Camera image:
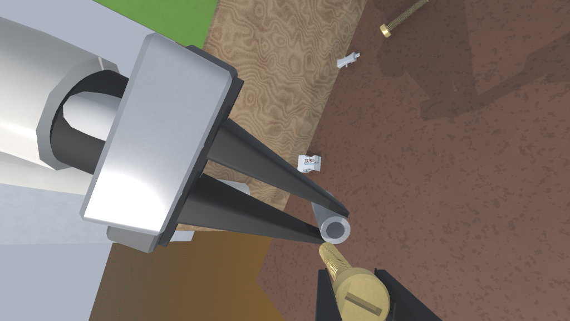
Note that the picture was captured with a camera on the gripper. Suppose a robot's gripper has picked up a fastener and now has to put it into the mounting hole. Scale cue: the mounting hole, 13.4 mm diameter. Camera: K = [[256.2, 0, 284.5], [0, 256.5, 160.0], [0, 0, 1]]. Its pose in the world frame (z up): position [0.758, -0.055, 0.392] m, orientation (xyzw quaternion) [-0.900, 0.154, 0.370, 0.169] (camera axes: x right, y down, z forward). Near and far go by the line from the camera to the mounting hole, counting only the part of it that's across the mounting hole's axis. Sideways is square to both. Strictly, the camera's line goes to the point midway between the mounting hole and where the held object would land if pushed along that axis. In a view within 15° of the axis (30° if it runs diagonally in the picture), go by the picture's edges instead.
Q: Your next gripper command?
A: Tilt the fastener's tail end 6 deg left and 15 deg farther from the camera, pivoting on its tip. Move the fastener 10 mm right and 7 mm closer to the camera. Then guide it straight in.

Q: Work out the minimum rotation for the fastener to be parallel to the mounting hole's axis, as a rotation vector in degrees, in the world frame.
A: [11, -3, -12]

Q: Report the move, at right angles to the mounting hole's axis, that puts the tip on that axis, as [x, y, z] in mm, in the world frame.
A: [10.2, 6.7, -2.0]

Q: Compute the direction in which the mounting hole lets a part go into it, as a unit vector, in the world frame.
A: [-0.52, 0.61, -0.60]
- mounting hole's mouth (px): (335, 230)
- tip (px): (327, 250)
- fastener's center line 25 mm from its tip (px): (335, 262)
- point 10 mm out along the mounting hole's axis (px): (338, 237)
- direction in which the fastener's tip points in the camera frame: [-0.03, 0.06, 1.00]
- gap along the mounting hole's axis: 9 mm
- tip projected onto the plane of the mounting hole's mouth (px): (324, 243)
